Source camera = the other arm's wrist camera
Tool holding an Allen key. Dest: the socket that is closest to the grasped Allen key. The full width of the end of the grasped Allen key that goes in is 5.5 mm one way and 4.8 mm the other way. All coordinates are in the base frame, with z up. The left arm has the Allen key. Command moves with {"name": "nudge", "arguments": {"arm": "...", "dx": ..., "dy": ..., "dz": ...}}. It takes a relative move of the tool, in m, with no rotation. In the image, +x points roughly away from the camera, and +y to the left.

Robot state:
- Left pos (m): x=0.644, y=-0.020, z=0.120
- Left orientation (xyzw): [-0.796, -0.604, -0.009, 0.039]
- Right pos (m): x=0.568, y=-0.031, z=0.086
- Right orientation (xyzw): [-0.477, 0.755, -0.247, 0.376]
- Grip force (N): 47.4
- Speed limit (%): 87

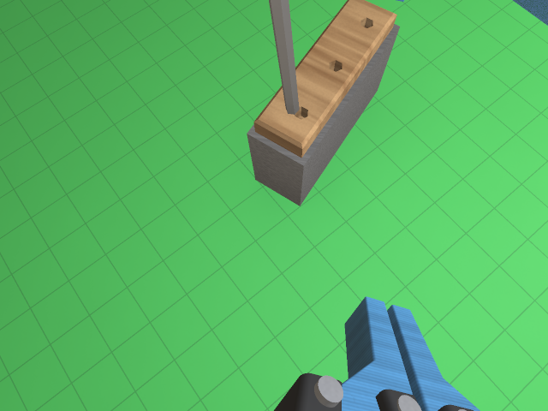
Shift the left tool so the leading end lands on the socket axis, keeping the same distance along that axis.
{"name": "nudge", "arguments": {"arm": "left", "dx": -0.002, "dy": -0.003, "dz": 0.000}}
